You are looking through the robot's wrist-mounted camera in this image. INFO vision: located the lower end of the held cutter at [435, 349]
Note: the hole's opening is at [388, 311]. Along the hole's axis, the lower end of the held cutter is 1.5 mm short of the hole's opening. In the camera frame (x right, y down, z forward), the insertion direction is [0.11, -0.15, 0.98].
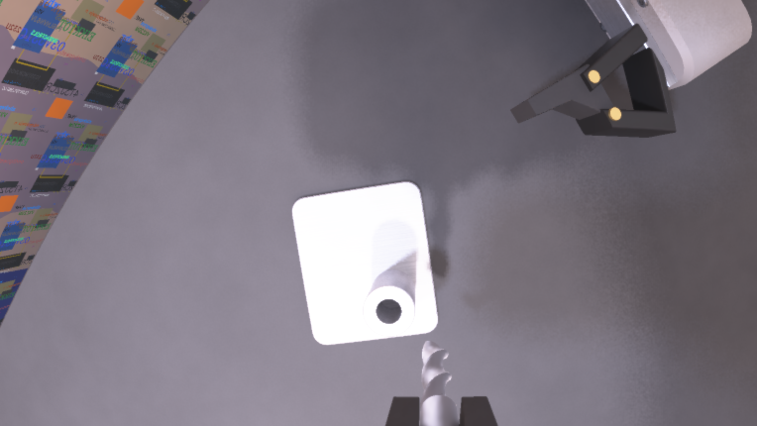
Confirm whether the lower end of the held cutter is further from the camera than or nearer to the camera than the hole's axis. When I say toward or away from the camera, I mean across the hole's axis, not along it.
Further
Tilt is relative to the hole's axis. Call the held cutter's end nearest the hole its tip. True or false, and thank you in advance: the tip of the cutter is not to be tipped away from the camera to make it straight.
True
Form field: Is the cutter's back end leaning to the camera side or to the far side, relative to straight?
The back end leans 2° to the camera side.
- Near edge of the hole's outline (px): [389, 298]
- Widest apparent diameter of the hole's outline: 27 px
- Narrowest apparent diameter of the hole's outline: 26 px
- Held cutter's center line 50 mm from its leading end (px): [438, 399]
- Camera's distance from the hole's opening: 18.8 cm
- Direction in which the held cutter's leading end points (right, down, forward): [0.13, -0.12, 0.98]
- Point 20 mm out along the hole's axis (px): [385, 325]
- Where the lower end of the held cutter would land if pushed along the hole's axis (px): [434, 348]
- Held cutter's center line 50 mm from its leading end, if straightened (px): [440, 404]
